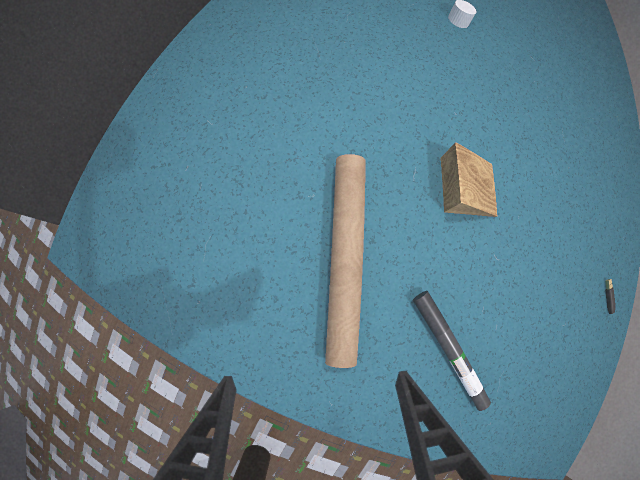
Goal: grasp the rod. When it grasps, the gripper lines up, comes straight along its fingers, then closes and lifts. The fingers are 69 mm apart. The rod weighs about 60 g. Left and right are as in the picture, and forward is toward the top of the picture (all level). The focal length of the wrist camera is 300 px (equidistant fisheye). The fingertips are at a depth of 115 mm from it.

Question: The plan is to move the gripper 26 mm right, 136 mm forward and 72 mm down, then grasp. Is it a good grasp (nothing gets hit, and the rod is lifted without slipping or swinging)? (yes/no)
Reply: no

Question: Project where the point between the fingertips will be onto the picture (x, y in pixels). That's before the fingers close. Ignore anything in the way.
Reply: (351, 147)
